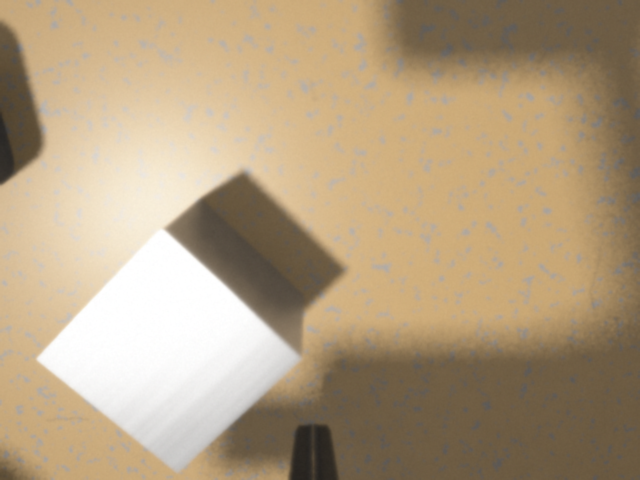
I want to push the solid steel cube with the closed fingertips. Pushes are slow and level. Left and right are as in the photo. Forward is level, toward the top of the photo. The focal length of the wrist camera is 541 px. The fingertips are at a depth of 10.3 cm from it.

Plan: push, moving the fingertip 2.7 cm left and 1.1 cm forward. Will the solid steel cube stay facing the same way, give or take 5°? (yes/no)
no

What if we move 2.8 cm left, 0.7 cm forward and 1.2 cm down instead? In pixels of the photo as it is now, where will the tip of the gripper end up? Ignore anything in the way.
(177, 370)

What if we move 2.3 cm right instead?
(433, 429)
